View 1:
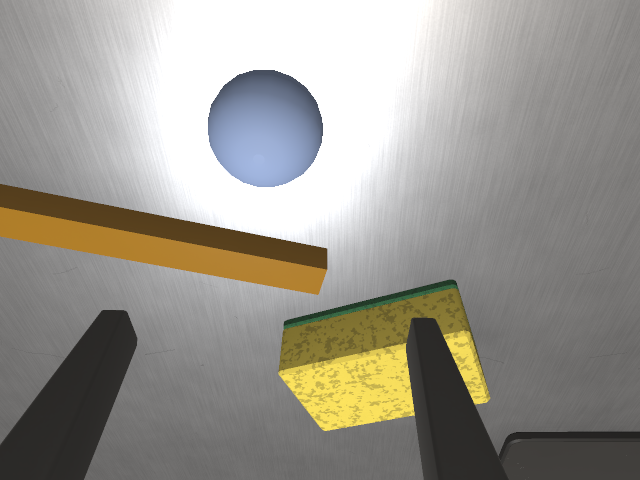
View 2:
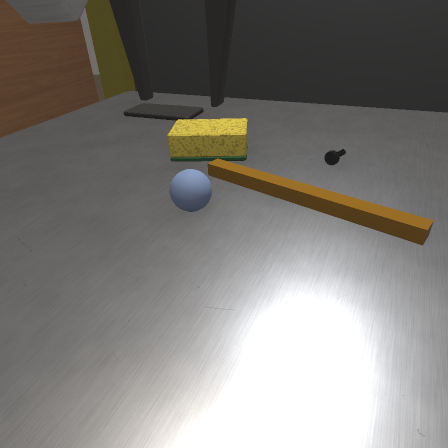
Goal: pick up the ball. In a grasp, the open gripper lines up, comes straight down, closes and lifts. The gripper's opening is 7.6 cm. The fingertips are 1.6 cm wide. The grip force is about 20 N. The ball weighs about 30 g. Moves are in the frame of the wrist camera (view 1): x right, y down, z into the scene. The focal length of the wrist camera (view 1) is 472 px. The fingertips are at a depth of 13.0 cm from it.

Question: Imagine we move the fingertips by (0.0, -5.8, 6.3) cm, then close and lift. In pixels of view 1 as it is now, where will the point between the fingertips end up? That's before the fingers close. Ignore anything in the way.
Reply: (285, 158)

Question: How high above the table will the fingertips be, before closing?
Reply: 2.7 cm

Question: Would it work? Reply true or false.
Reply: true

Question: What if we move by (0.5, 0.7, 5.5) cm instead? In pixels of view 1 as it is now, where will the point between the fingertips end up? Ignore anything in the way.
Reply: (296, 319)

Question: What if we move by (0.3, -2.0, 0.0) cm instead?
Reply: (279, 256)

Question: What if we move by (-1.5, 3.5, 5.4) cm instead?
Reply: (247, 392)
